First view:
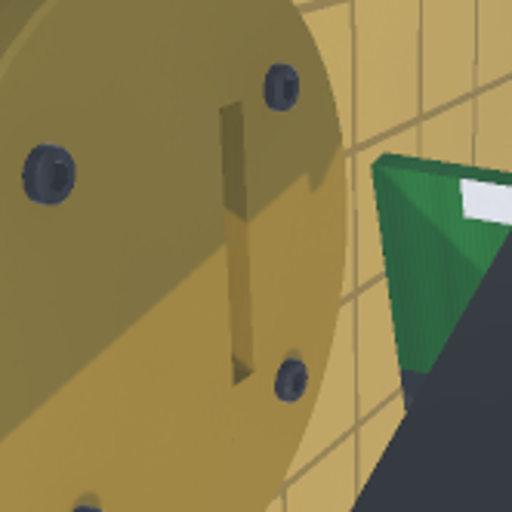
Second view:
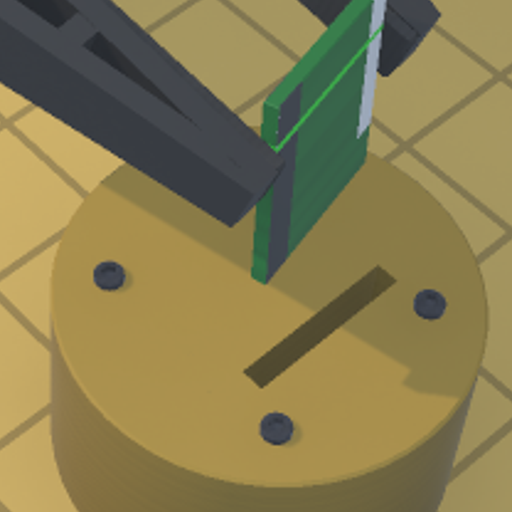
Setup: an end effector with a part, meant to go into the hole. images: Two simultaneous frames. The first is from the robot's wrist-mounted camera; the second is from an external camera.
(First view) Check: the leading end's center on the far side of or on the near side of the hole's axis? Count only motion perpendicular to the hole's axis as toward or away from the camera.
near side
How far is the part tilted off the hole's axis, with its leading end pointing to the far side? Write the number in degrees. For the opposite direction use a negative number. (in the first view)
+2
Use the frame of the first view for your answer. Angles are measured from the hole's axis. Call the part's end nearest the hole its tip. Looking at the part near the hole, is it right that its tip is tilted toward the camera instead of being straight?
No
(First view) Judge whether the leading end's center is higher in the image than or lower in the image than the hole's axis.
lower
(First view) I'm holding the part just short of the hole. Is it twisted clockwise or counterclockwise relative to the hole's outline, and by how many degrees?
Counterclockwise, 13 degrees.
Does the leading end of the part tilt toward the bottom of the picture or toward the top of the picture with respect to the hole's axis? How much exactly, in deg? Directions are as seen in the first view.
1° up
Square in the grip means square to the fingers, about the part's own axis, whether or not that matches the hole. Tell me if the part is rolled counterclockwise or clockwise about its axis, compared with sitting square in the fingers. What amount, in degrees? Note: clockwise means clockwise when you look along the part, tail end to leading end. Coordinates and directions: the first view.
5° counterclockwise
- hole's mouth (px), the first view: (237, 246)
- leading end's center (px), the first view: (393, 289)
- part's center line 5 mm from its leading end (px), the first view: (449, 300)
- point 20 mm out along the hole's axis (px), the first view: (449, 282)
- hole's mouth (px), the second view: (321, 325)
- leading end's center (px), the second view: (309, 219)
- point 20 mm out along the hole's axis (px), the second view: (337, 232)
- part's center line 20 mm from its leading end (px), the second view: (320, 111)
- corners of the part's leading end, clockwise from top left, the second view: (351, 156), (365, 163), (265, 286), (250, 278)
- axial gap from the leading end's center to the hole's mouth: 17.3 mm
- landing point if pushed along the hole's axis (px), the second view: (297, 299)
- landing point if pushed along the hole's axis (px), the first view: (205, 257)
